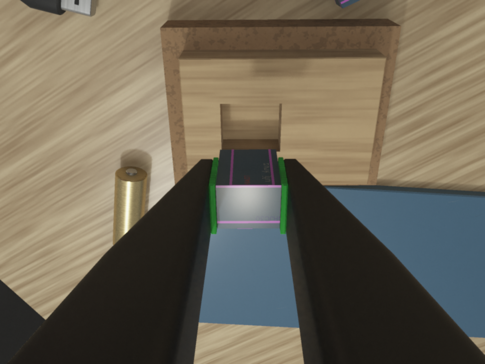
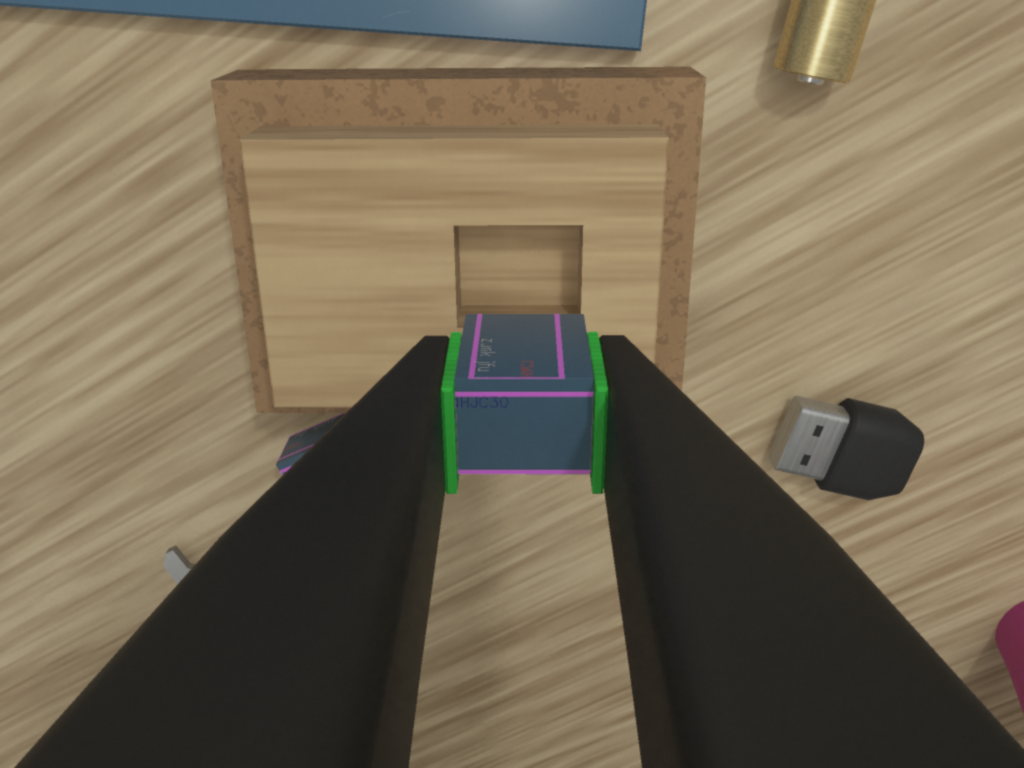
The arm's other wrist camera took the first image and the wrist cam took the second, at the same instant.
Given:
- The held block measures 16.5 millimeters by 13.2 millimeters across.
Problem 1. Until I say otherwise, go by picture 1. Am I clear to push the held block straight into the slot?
Yes. It's lined up and straight, so push it straight in.

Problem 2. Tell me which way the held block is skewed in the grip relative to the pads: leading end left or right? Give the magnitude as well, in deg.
0°

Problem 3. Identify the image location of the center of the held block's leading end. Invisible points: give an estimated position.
[248, 169]

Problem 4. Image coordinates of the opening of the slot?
[250, 128]

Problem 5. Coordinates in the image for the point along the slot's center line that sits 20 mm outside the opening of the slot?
[251, 150]

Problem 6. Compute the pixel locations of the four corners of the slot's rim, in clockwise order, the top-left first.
[219, 103], [281, 103], [280, 151], [221, 151]

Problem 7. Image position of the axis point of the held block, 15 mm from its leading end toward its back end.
[248, 194]

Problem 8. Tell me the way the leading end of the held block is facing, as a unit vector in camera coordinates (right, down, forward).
[0.01, -0.48, 0.88]

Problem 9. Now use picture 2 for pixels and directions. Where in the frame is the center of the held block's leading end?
[524, 357]

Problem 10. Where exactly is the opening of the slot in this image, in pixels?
[518, 277]

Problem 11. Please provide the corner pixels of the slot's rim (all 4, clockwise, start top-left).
[453, 225], [583, 224], [580, 328], [457, 328]

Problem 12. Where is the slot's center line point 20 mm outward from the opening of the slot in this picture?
[517, 318]

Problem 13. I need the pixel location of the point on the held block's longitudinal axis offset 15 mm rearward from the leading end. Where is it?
[524, 403]

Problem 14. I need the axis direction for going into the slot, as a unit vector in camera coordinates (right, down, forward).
[0.01, -0.42, 0.91]

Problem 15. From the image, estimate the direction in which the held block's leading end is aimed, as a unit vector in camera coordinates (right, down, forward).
[0.02, -0.42, 0.91]

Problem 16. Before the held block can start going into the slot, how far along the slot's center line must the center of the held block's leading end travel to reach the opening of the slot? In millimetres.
34 mm

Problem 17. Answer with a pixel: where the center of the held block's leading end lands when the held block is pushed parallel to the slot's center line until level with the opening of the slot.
[525, 280]

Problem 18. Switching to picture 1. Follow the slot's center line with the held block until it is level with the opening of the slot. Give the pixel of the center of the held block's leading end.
[247, 127]

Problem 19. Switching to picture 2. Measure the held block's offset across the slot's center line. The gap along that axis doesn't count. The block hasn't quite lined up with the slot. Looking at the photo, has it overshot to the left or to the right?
It has overshot to the right.

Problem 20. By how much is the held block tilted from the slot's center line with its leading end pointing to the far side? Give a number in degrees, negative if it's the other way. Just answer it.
0

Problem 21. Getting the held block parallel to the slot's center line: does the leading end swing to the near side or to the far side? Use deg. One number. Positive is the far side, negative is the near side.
0

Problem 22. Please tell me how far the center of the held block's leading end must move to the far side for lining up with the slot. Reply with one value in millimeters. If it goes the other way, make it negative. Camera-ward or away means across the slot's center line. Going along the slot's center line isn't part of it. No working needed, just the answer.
0
